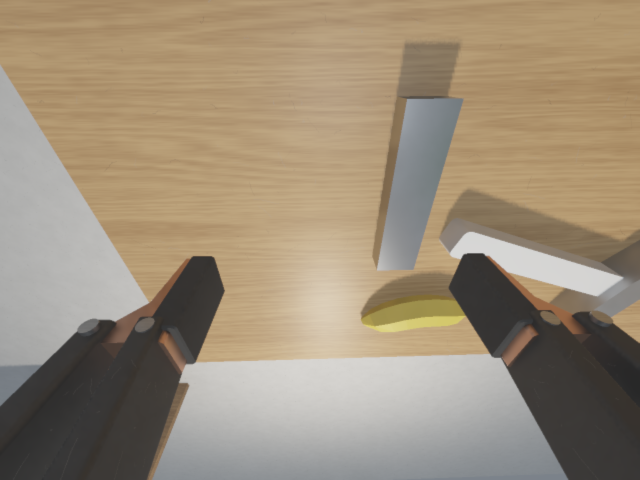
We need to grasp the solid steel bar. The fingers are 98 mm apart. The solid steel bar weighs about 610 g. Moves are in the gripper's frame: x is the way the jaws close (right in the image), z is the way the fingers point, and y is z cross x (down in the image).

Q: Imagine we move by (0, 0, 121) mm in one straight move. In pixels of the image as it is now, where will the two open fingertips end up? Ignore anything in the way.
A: (267, 174) and (384, 174)

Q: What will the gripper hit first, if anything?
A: The solid steel bar
